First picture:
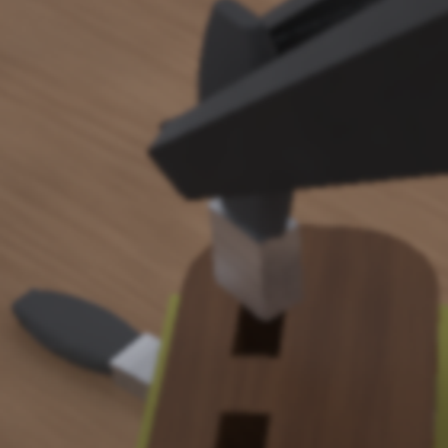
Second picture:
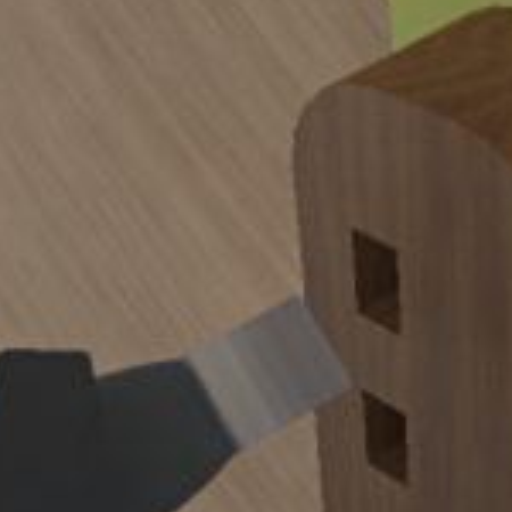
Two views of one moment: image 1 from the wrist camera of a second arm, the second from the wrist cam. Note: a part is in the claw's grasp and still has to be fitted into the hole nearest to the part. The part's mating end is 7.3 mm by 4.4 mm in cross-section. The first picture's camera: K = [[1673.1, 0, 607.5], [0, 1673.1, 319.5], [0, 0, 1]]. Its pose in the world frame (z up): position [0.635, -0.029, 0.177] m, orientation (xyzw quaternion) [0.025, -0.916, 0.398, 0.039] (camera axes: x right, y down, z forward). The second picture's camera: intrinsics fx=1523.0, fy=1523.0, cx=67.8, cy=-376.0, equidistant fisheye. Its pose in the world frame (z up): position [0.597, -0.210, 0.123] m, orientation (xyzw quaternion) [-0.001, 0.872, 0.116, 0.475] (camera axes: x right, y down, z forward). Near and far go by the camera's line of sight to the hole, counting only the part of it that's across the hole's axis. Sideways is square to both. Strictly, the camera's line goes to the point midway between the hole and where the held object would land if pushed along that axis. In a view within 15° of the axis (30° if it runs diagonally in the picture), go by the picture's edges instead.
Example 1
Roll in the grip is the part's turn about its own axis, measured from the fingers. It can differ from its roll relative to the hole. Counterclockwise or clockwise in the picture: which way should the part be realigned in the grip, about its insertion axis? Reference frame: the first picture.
counterclockwise
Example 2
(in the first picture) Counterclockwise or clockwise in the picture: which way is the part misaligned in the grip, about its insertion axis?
clockwise
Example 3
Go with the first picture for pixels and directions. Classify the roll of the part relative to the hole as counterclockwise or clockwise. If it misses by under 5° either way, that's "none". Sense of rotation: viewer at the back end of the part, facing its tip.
Counterclockwise
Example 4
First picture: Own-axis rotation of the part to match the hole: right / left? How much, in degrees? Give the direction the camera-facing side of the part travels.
Left, 44°
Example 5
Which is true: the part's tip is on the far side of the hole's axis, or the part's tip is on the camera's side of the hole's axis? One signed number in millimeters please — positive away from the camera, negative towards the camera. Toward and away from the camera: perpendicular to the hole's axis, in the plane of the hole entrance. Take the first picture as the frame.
-1.8
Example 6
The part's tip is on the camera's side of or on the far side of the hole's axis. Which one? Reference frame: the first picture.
Camera's side
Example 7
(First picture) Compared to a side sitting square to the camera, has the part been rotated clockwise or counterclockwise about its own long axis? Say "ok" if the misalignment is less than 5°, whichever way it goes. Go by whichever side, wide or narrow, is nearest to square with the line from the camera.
Counterclockwise
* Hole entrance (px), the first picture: (259, 329)
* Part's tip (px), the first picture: (259, 291)
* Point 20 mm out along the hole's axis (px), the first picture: (247, 163)
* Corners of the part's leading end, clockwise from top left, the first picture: (215, 282), (254, 261), (303, 301), (265, 323)
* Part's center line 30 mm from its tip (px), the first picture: (237, 14)
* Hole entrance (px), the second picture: (376, 282)
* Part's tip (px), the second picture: (312, 346)
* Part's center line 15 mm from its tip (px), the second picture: (127, 448)
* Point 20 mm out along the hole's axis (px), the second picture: (139, 415)
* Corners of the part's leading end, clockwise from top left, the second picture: (272, 310), (299, 292), (355, 384), (326, 399)
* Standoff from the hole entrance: 6.4 mm
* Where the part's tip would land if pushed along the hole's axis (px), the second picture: (383, 304)
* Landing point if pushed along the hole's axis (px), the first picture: (263, 342)
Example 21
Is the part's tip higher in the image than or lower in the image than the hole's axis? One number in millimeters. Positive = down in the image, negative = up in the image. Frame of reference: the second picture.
+1.6
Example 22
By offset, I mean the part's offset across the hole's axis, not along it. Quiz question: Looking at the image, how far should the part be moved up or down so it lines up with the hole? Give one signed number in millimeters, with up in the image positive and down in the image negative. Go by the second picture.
+1.6 mm
